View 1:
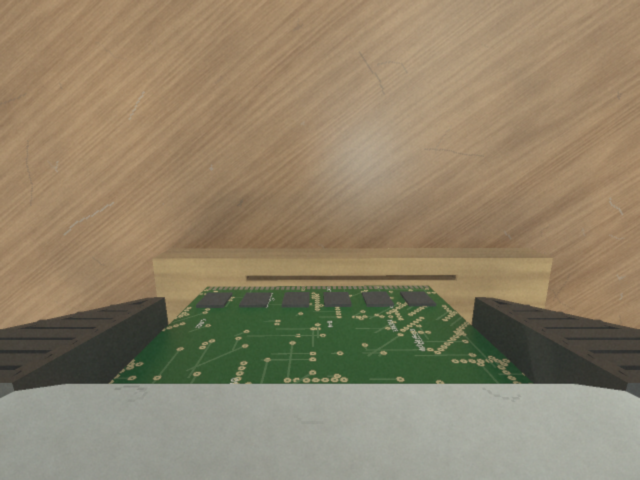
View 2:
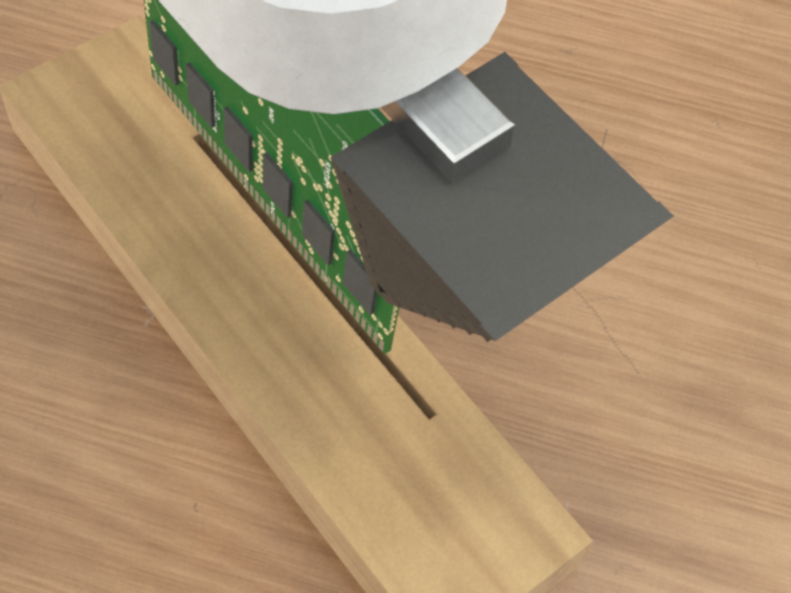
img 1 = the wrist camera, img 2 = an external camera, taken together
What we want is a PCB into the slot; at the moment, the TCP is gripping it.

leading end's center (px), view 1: (318, 287)
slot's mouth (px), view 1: (351, 278)
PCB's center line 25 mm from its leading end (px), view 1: (319, 313)
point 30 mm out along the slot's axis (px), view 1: (360, 309)
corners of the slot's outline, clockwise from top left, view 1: (250, 275), (452, 275), (452, 280), (250, 280)
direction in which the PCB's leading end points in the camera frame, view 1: [-0.02, -0.18, 0.98]
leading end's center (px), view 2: (264, 206)
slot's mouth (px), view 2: (307, 266)
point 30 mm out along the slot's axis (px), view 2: (306, 187)
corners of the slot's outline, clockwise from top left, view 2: (195, 141), (203, 136), (432, 407), (424, 412)
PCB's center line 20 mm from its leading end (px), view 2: (265, 149)
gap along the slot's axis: 7.7 mm
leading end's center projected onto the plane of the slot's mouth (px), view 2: (265, 225)
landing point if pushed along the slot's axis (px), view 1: (318, 281)
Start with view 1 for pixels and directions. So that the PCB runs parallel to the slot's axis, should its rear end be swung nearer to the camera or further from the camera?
further
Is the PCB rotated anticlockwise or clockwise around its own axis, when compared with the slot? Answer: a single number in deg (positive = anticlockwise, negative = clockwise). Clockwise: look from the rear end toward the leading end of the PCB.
0.0
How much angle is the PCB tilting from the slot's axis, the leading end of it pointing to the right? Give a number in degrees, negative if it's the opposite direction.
-0.9
